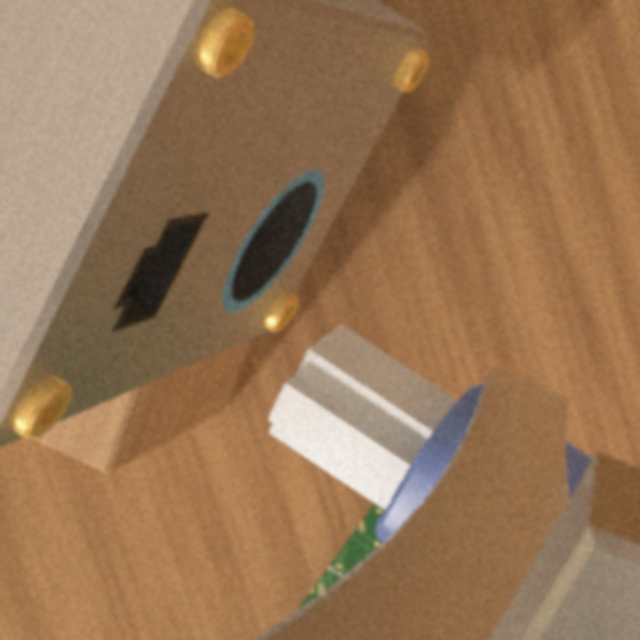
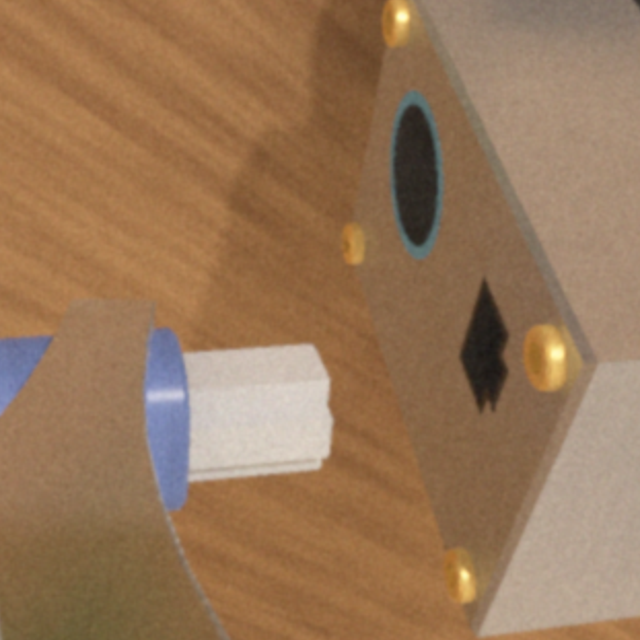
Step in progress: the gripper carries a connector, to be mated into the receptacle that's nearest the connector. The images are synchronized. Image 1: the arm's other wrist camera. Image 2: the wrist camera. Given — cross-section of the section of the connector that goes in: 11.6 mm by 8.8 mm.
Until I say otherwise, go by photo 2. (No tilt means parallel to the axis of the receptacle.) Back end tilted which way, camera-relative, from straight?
Toward the camera.
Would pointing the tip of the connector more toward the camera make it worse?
No
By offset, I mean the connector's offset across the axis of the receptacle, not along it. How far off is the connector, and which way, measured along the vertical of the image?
5 mm toward the bottom
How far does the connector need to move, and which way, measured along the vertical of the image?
5 mm toward the top
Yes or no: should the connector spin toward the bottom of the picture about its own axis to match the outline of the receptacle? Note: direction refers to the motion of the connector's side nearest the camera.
Yes
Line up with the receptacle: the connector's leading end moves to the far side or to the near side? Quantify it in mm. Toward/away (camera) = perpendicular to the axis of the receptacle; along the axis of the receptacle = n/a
Far side, 3 mm
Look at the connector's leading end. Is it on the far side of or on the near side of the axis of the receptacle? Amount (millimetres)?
Near side, 3 mm
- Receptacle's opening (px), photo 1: [161, 270]
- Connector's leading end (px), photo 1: [304, 377]
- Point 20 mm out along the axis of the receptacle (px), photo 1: [319, 366]
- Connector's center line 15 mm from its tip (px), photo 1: [425, 457]
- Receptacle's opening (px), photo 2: [482, 346]
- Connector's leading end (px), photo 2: [317, 406]
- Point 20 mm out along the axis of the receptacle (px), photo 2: [311, 359]
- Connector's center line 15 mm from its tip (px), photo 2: [178, 418]
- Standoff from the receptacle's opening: 21 mm
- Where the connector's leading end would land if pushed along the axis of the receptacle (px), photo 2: [497, 390]
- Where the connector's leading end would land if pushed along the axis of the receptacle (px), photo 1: [134, 273]
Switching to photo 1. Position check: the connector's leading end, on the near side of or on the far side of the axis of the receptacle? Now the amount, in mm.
Near side, 6 mm
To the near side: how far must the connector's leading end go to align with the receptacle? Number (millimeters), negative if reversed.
-6
